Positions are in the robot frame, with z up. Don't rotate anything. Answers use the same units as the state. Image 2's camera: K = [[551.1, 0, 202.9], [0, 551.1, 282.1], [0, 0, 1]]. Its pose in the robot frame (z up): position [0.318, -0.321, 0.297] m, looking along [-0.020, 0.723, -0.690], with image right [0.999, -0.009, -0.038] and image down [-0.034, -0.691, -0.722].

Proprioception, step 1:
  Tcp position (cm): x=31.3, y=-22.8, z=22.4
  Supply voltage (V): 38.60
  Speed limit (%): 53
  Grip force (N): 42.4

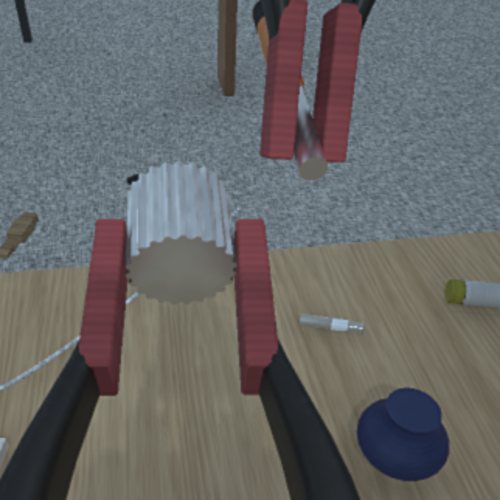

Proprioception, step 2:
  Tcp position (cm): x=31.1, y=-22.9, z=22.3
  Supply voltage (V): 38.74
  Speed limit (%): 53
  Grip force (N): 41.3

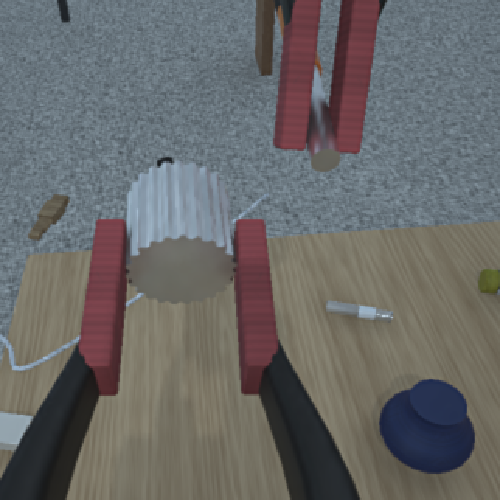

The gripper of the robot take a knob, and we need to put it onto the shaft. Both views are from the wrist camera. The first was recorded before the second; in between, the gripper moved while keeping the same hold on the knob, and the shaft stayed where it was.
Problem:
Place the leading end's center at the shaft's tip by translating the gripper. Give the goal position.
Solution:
x=34.4, y=-22.5, z=22.9
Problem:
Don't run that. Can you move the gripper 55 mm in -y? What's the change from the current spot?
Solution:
x=0.0, y=-5.5, z=0.0
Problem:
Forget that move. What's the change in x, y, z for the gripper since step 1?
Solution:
x=-0.2, y=-0.1, z=-0.1
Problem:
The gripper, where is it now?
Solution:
x=31.1, y=-22.9, z=22.3
